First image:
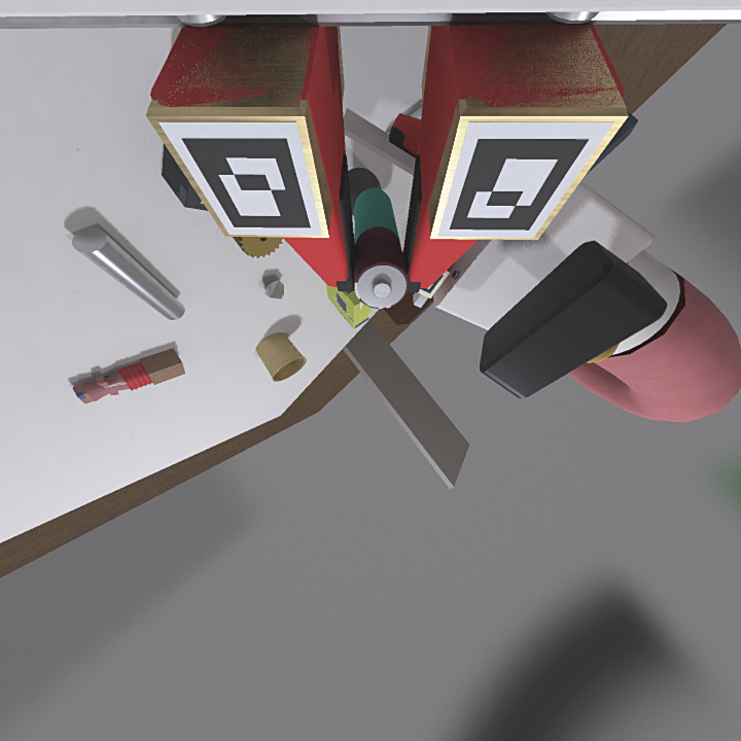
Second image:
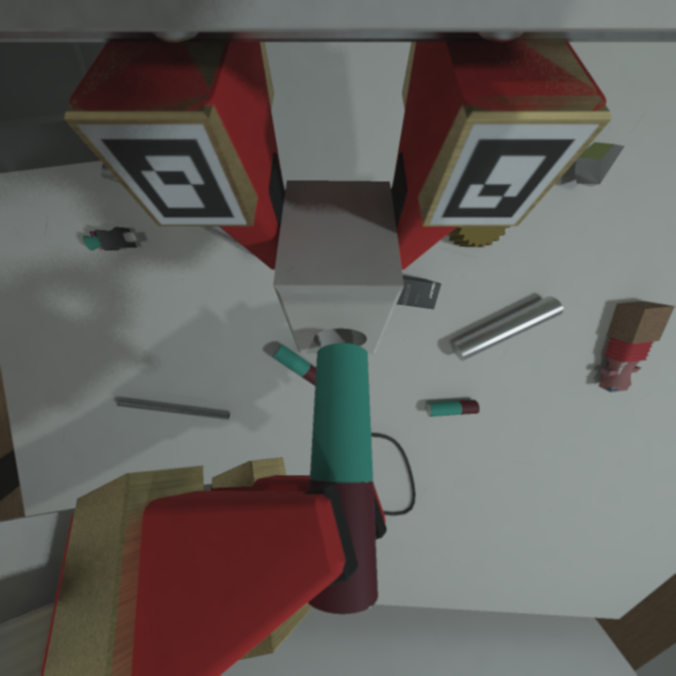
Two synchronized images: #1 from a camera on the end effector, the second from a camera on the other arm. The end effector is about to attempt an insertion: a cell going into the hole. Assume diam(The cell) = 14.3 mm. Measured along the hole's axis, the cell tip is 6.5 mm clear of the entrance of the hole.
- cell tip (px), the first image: (373, 209)
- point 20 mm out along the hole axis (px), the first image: (357, 216)
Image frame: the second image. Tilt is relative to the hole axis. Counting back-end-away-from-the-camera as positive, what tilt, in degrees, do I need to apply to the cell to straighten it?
3 degrees
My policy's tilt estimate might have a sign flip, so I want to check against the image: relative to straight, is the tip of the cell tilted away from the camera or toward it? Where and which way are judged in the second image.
The tip is tilted away from the camera.
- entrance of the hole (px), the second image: (340, 340)
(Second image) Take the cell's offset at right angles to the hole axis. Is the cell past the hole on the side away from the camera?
No
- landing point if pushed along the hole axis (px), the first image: (373, 202)
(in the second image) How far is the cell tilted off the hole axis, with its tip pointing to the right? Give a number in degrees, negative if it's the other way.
1
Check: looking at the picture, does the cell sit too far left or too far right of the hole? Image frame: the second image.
Too far right
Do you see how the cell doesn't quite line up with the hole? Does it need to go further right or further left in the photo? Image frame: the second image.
It needs to go further left.
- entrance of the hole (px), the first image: (359, 194)
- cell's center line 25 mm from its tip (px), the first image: (376, 241)
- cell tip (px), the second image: (342, 352)
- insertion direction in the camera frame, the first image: [0.01, -0.78, 0.62]
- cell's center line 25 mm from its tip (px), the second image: (341, 450)
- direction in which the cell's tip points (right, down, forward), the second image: [0.02, -0.89, 0.45]
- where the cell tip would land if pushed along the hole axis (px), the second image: (342, 332)
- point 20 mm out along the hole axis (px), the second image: (340, 405)
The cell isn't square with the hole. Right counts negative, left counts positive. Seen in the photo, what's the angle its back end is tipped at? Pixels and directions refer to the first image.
-3°
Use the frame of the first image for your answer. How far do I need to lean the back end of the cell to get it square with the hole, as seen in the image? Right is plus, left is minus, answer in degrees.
-3°
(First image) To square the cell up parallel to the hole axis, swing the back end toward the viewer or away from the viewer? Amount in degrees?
0 degrees
